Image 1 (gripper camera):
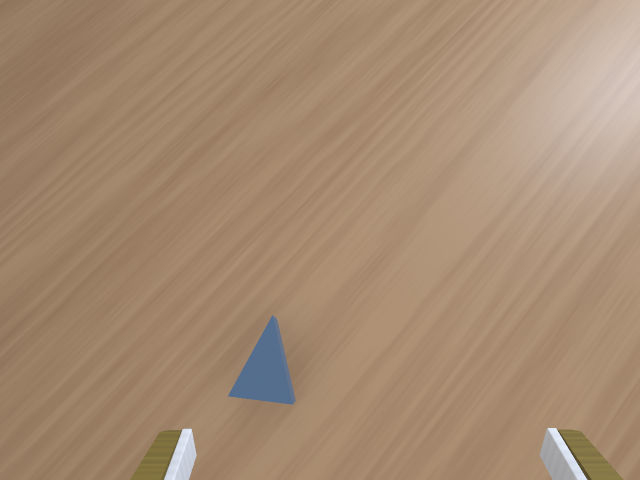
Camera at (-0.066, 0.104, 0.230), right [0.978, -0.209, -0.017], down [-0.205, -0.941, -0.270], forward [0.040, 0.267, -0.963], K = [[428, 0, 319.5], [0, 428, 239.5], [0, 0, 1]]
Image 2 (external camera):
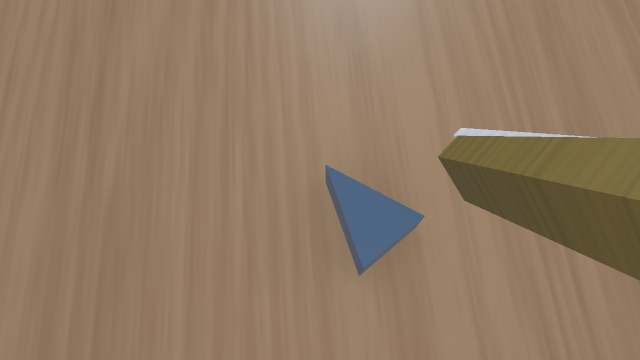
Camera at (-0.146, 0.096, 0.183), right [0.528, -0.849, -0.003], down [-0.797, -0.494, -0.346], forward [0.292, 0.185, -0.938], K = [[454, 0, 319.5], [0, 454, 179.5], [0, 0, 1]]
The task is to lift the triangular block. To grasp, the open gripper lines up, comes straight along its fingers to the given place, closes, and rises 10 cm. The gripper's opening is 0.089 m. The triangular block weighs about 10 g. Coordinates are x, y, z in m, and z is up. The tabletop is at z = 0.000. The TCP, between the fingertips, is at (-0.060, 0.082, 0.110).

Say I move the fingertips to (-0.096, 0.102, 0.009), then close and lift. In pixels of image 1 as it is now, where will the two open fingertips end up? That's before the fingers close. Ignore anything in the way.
(177, 376) and (357, 375)

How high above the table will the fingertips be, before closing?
0.009 m

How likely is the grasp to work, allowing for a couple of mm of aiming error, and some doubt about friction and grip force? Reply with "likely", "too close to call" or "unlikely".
likely

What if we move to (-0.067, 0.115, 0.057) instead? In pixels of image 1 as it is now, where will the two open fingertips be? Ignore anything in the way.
(208, 332) and (432, 331)

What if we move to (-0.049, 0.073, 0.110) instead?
(241, 466) and (595, 466)

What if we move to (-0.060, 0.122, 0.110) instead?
(176, 291) and (492, 289)

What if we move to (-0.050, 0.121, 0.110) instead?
(211, 285) and (527, 283)

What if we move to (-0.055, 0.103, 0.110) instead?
(204, 353) and (534, 351)
